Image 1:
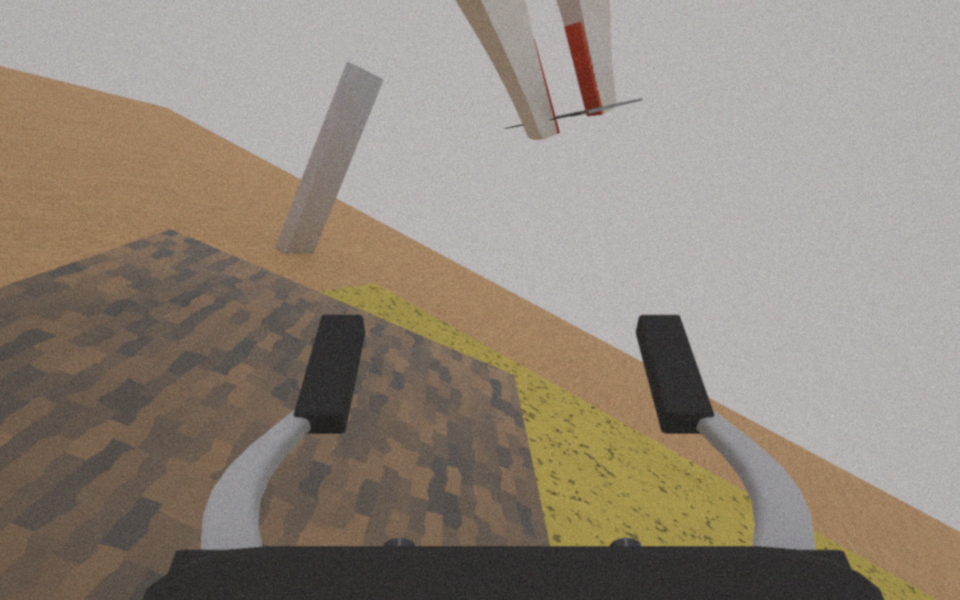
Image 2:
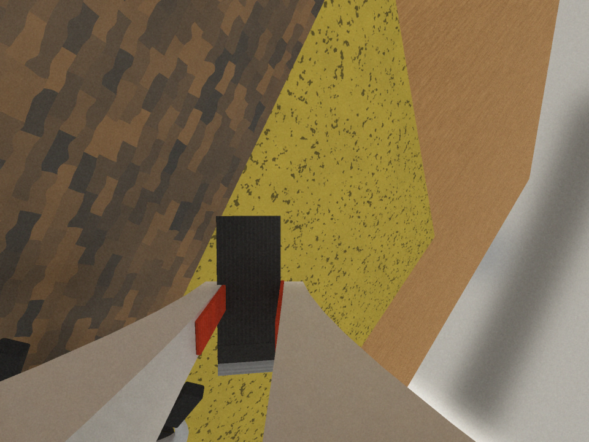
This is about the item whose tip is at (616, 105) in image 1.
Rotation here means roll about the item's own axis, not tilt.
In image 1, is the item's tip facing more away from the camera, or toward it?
Toward
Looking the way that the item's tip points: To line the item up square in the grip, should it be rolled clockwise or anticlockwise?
Clockwise
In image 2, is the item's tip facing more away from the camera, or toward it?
Away
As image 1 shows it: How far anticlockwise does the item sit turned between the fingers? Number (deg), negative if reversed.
-8
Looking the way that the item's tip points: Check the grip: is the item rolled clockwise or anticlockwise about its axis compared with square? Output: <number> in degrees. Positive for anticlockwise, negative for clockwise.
8
